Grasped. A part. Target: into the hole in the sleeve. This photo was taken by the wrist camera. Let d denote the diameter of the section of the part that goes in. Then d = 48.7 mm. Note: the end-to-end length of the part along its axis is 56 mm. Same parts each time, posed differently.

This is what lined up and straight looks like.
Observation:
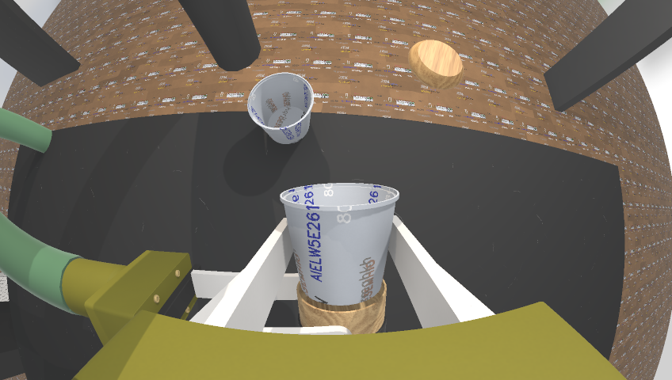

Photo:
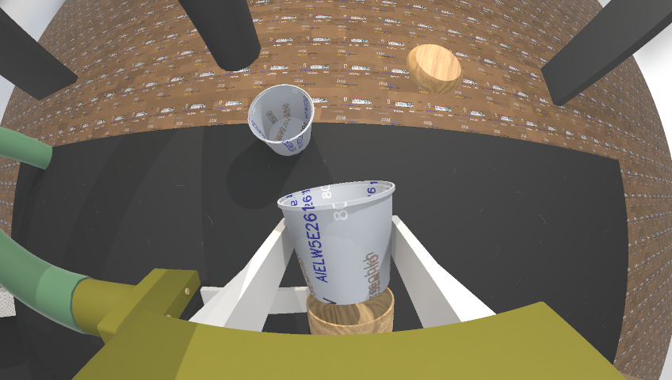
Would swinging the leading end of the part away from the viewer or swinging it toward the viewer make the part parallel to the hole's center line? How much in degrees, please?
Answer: 1° away
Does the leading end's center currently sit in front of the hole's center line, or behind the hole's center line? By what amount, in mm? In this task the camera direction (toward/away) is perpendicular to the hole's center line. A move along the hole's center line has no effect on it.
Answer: 0 mm
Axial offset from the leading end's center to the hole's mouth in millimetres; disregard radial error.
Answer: 13 mm

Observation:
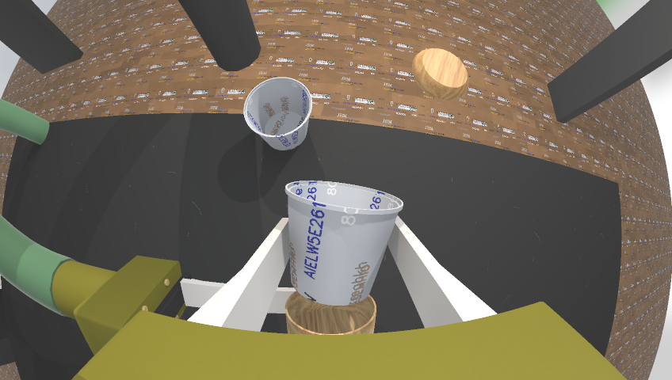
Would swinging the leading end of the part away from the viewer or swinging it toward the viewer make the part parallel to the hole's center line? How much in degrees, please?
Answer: 0°
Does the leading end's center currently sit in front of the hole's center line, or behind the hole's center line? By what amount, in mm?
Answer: 8 mm behind
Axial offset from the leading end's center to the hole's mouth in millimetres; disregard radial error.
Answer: 12 mm

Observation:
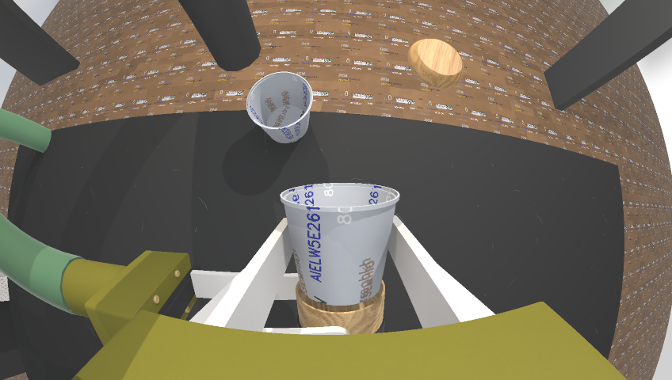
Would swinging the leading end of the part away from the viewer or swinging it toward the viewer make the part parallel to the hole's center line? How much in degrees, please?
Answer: 0°
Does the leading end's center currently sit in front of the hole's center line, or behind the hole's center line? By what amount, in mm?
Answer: 0 mm
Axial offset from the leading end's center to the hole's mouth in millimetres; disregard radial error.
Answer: 3 mm

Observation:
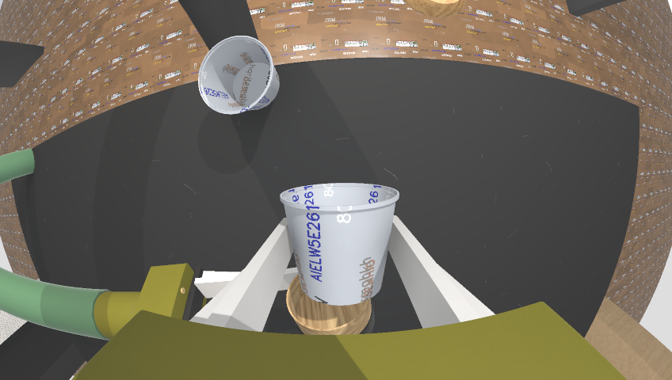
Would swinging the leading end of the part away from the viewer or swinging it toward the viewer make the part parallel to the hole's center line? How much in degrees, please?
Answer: 22° away
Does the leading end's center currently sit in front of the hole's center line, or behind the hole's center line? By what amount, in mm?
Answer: 3 mm in front
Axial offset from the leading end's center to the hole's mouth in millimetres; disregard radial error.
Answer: 11 mm

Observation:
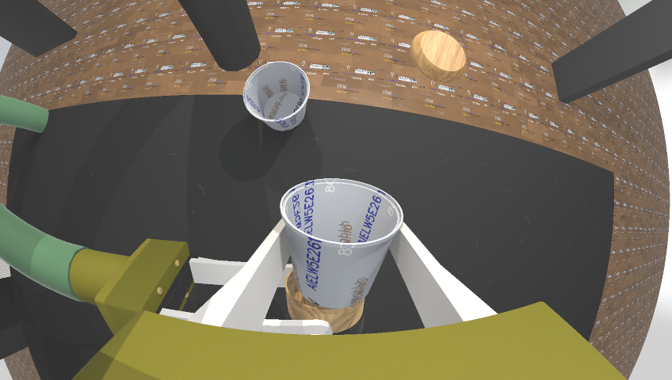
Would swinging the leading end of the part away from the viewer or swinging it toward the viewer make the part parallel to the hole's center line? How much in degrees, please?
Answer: 9° toward
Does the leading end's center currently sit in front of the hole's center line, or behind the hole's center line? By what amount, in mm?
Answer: 5 mm in front
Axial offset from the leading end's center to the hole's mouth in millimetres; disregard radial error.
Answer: 7 mm

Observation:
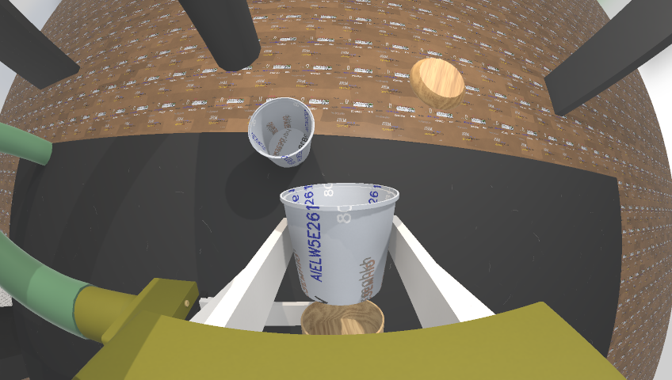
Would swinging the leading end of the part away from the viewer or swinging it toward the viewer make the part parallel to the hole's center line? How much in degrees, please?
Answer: 0°
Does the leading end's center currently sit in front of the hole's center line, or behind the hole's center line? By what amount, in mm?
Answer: 0 mm
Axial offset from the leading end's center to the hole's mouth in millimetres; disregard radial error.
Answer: 29 mm

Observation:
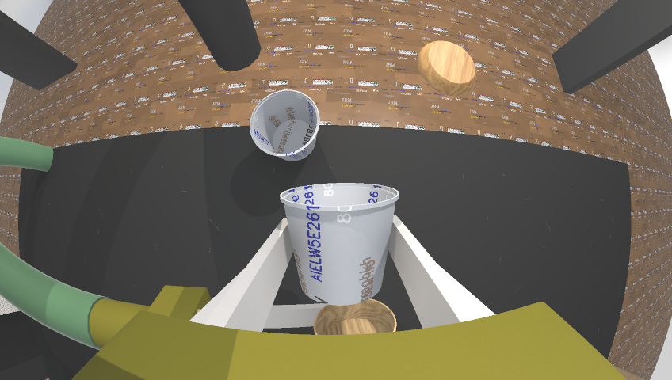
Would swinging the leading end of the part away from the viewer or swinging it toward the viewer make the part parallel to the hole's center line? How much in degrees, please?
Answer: 5° away
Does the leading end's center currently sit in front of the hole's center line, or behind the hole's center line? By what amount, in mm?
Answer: 4 mm behind
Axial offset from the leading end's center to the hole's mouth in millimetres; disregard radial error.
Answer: 32 mm
